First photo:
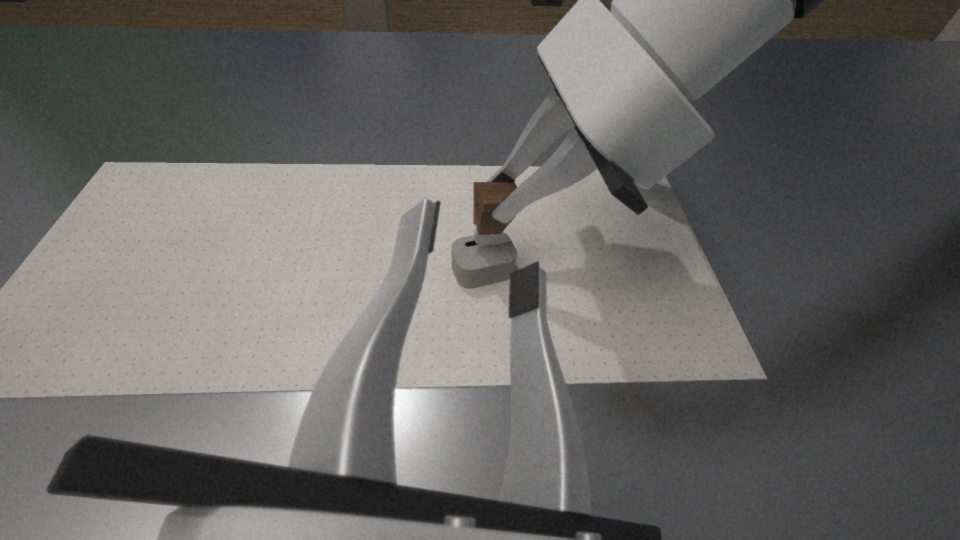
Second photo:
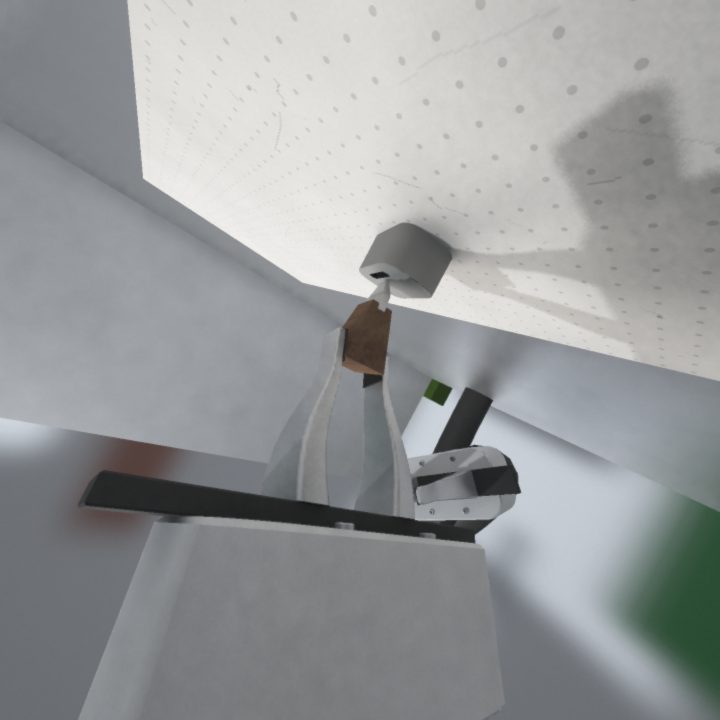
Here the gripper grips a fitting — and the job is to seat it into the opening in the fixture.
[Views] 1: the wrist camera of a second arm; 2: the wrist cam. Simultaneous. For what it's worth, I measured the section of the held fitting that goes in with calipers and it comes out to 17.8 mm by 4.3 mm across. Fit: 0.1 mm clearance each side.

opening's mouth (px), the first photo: (477, 242)
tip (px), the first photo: (481, 243)
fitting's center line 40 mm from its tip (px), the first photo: (498, 196)
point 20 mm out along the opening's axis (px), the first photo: (479, 220)
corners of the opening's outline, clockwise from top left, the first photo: (463, 242), (489, 237), (491, 241), (466, 247)
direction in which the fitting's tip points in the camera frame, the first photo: [-0.25, 0.67, 0.70]
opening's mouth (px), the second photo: (379, 275)
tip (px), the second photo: (384, 283)
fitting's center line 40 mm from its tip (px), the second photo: (353, 359)
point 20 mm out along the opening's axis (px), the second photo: (359, 312)
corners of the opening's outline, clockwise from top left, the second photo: (368, 274), (383, 271), (391, 276), (375, 279)
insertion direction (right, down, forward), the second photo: [0.47, -0.88, -0.01]
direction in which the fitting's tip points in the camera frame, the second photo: [0.37, -0.91, 0.18]
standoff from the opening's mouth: 2.0 mm
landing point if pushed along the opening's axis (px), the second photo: (386, 279)
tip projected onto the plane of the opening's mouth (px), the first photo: (481, 245)
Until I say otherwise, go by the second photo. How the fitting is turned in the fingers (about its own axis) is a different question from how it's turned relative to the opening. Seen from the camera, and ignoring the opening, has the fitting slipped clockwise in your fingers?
No
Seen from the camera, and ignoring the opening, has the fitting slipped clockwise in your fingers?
No
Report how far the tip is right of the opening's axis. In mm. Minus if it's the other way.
+3.9
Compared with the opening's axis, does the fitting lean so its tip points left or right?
left
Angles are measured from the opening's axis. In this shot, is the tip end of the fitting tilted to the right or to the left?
It's tilted to the left.
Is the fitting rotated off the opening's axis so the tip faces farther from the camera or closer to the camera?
farther
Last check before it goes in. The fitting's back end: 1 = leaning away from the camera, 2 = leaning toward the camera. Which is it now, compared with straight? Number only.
2
